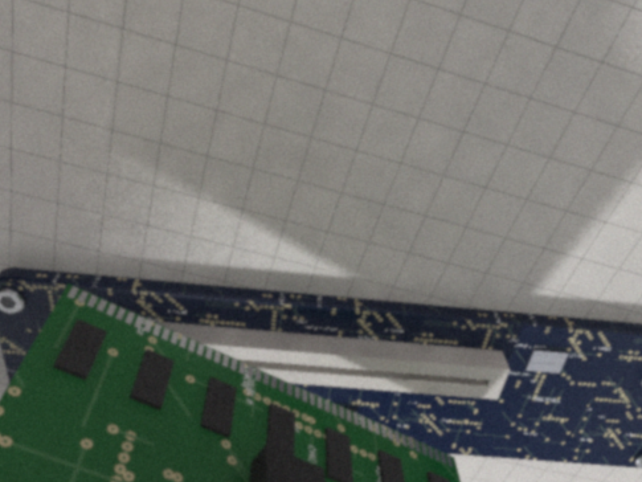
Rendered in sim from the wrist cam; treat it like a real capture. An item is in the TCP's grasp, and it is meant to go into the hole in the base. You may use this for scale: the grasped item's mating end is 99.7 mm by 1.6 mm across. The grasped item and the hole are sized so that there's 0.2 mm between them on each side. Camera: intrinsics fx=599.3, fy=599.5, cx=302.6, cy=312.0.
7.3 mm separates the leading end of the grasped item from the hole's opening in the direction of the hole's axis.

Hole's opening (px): (283, 366)
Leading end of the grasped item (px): (280, 381)
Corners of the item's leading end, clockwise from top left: (81, 288), (445, 452), (441, 456), (78, 294)
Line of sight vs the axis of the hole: 41 degrees
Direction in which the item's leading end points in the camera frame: [0.00, -0.58, 0.81]
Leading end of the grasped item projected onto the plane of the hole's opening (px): (281, 360)
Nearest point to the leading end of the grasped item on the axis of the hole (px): (282, 387)
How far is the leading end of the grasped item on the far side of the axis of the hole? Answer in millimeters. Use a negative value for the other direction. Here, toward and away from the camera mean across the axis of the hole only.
-2
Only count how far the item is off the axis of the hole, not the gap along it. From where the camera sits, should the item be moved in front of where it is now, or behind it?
behind
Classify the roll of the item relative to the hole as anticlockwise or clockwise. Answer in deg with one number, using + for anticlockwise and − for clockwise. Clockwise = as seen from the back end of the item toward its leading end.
-25
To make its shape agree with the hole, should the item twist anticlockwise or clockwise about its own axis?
Anticlockwise
